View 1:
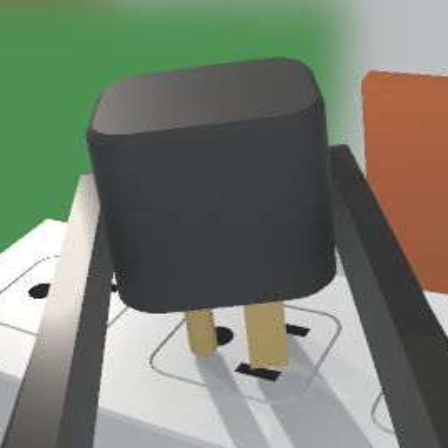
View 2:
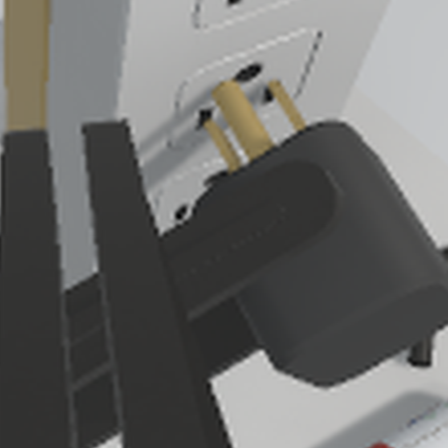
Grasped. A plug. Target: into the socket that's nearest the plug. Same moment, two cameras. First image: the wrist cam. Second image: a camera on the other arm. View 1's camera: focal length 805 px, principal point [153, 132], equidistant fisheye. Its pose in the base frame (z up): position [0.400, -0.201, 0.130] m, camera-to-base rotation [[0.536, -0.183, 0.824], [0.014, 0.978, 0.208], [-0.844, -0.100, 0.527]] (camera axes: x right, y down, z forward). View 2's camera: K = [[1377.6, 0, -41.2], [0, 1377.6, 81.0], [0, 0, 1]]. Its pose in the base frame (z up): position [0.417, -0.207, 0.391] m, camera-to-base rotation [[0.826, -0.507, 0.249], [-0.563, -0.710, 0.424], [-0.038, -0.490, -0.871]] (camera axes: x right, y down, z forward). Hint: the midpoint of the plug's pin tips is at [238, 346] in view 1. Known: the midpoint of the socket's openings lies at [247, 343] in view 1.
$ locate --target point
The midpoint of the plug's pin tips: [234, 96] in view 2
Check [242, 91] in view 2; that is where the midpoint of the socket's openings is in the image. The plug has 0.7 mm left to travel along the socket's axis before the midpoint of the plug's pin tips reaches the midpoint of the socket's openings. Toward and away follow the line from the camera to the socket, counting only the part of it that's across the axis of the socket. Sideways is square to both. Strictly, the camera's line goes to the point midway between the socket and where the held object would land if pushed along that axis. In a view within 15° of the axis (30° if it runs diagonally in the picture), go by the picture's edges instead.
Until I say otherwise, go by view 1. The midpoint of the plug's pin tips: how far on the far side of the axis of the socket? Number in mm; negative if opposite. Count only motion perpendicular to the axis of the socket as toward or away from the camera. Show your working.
View 1: leading end at [238, 346], socket at [247, 343]
View 2: leading end at [234, 96], socket at [242, 91]
Let g be the gap along the axis, d the offset away from view 1's camera, and s the offset to the right in view 1
s ≈ -1.6 mm
In view 1 it looks -0.3 mm out along the axis: 0.79 g + 0.62 d = -0.3
In view 2 it looks -1.6 mm across the axis (right is positive): 0.99 d + 0.15 s = -1.6
Solving: g = 0.7 mm, d = -1.4 mm
Answer: -1.4
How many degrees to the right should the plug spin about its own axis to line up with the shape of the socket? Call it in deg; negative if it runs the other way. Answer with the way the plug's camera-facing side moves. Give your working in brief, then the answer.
Across its leading end, its midline runs from [190, 350] to [285, 341]
Matched to the socket, that would run from [196, 337] to [281, 355]
So it's rolled about 28° to the right
Answer: -28
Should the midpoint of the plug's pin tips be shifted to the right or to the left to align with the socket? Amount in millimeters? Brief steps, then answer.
Leading end at [238, 346], socket at [247, 343]
Gap along the axis ≈ 0.7 mm
Pushed straight in, it lands at [238, 349]
Its miss has a component of 9.2 px to the left
Scale that way ≈ 5.77 px/mm
Offset = 9.2 / 5.77 = 1.6 mm
Answer: 1.6 mm right
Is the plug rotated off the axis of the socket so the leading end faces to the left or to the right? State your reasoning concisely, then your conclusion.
Leading end at [238, 346]
30 mm back along its center line: [217, 192]
If it were straight, that would be at [223, 193]
The difference has a component of 5.3 px to the left
At about 6.49 px/mm, that's 5.3 / 6.49 = 0.8 mm
Its back end leans asin(0.8 / 30) = 2° that way, so its leading end points to the right
Answer: right
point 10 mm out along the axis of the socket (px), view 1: [243, 297]
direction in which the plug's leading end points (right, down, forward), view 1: [0.15, 0.92, 0.36]
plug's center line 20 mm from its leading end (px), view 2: [292, 194]
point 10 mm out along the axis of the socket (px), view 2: [270, 139]
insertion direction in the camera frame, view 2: [-0.37, -0.80, 0.47]
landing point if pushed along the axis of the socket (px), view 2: [232, 93]
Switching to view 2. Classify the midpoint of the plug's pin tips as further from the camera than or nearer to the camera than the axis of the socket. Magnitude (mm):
1.4 mm nearer
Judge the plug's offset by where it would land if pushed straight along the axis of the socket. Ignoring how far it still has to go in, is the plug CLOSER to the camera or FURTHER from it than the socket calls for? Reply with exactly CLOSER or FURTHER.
CLOSER
